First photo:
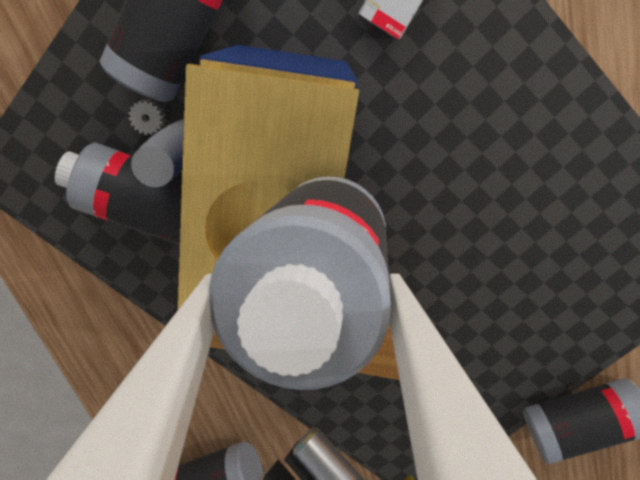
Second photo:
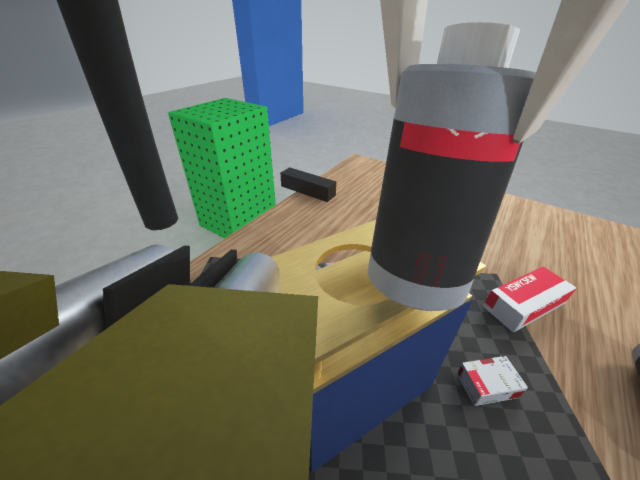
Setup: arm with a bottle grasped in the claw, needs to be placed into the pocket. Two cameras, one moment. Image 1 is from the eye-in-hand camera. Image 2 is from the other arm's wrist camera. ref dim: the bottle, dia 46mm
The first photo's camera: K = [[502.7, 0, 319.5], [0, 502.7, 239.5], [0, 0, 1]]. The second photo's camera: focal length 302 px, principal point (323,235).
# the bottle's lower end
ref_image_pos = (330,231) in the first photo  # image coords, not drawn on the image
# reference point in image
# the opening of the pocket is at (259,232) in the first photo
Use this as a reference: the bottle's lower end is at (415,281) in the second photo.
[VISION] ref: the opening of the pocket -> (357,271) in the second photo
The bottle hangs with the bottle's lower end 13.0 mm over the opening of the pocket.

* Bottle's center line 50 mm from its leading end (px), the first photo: (315,265)
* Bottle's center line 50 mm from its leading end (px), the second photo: (441,178)
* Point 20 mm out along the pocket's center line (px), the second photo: (360,242)
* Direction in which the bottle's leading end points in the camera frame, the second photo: [-0.08, 0.90, 0.43]
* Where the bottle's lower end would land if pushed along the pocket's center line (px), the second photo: (409,300)
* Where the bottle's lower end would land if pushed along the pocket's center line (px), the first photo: (329,220)
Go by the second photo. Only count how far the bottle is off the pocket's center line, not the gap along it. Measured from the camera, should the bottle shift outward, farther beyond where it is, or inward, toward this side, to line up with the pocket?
Outward
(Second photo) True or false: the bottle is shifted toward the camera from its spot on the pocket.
True
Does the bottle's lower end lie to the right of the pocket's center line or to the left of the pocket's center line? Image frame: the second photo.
Right
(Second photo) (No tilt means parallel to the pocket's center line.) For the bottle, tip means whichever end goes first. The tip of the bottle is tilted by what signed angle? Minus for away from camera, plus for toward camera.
+12°
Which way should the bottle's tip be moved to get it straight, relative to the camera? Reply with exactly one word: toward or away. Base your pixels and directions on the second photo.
away
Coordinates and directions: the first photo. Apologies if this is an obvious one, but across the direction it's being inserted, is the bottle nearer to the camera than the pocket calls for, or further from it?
nearer
